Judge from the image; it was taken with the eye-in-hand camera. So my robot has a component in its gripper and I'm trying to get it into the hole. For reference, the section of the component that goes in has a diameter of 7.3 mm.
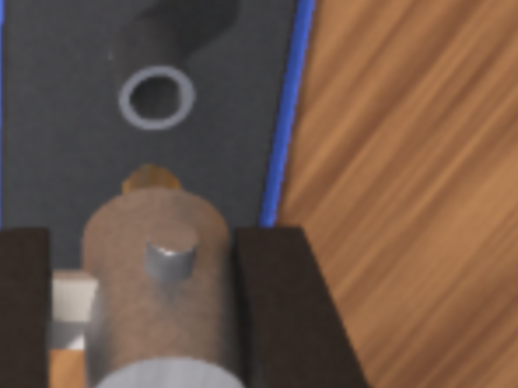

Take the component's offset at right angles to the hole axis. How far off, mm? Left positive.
3.1 mm
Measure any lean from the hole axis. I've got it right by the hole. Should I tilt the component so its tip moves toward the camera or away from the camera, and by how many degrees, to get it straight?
Tip away from the camera, 2.0°
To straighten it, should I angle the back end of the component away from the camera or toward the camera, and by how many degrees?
Toward the camera, 2.0 degrees
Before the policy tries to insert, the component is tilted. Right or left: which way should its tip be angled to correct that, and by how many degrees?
Left, 4.9 degrees
